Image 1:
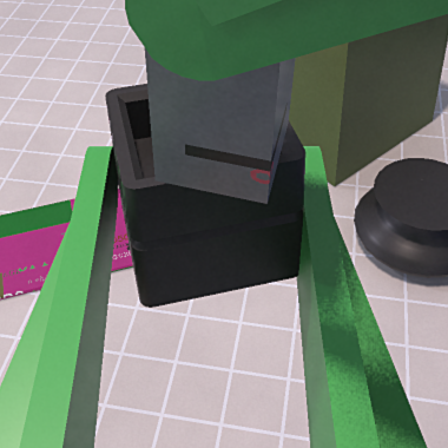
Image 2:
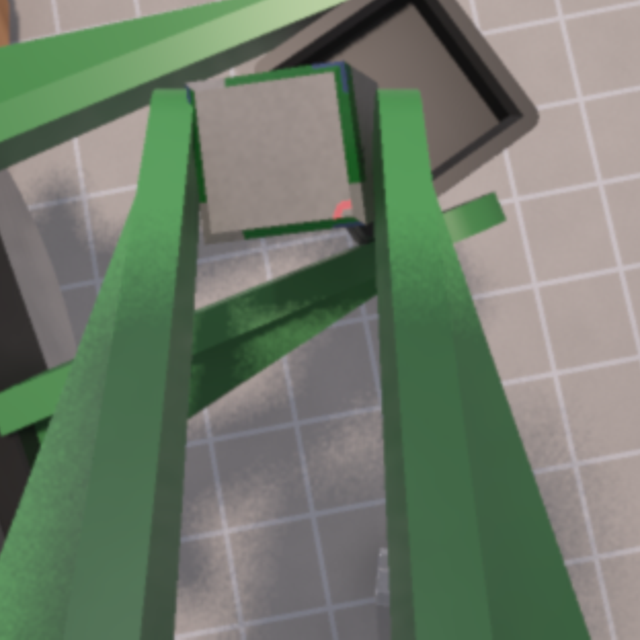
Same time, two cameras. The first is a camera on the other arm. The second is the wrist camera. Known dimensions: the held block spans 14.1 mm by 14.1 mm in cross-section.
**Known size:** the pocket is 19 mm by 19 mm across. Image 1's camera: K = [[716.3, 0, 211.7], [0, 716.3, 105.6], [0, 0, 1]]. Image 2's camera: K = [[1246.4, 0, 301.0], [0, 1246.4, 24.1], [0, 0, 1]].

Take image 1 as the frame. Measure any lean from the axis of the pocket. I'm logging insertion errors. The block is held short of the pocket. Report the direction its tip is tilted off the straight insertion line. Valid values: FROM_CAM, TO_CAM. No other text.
FROM_CAM
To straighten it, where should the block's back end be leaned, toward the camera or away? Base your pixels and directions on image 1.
It should be leaned away from the camera.
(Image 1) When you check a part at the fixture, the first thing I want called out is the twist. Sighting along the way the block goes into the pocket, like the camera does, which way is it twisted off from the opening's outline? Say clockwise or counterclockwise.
clockwise
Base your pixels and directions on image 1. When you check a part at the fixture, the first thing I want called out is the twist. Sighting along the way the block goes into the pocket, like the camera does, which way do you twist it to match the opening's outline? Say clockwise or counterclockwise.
counterclockwise
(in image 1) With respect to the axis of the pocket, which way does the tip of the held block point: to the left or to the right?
Left
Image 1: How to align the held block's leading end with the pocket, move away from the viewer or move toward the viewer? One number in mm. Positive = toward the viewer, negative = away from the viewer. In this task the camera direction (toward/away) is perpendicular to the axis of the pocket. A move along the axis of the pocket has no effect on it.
-10
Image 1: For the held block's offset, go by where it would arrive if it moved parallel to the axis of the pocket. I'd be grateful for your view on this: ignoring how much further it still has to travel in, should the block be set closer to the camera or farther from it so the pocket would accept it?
farther
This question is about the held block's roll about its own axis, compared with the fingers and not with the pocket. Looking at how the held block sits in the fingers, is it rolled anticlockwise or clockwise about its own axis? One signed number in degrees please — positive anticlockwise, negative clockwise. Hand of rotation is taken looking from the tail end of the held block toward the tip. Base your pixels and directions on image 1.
+7.5
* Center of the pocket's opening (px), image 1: (198, 121)
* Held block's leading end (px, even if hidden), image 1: (224, 155)
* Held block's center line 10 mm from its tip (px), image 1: (225, 99)
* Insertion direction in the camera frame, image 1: [0.04, 0.83, 0.56]
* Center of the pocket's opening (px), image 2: (396, 93)
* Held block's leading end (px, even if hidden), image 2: (325, 153)
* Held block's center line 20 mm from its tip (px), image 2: (298, 153)
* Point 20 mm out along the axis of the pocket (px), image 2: (411, 61)
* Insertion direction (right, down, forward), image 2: [0.00, 0.22, 0.98]
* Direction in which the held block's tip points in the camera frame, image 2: [0.15, 0.10, 0.98]
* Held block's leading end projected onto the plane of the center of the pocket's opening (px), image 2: (324, 155)
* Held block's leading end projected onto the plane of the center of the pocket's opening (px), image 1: (224, 165)
